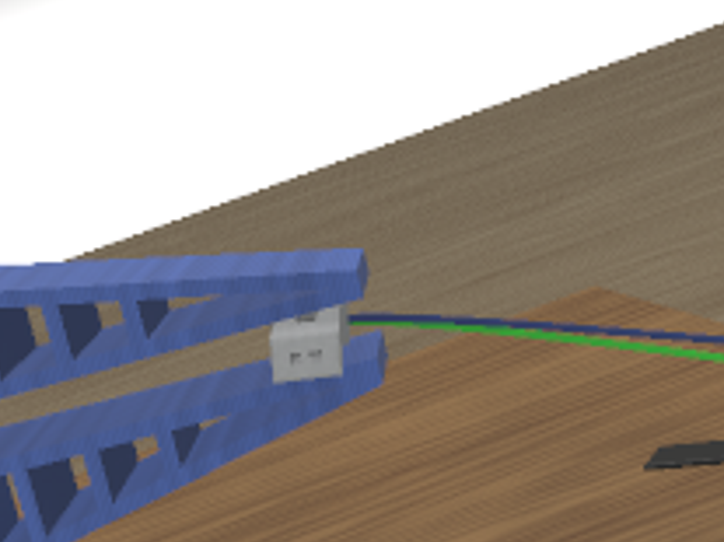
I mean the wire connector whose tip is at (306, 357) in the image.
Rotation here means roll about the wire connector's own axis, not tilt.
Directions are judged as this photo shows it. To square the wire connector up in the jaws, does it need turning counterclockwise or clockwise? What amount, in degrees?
counterclockwise, 8.4 degrees
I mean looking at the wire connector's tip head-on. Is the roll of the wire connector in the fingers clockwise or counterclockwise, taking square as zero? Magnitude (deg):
clockwise, 8.4 degrees
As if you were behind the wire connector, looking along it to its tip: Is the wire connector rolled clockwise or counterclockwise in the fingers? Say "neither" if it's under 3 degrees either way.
counterclockwise
